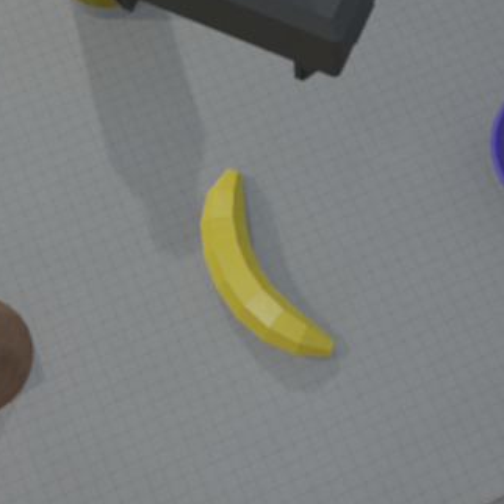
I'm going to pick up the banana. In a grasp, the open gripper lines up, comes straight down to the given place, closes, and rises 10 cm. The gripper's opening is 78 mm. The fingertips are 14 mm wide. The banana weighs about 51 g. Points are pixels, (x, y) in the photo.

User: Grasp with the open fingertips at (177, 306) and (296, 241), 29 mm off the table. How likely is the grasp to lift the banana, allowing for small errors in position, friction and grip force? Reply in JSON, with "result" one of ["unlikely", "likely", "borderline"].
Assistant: {"result": "unlikely"}
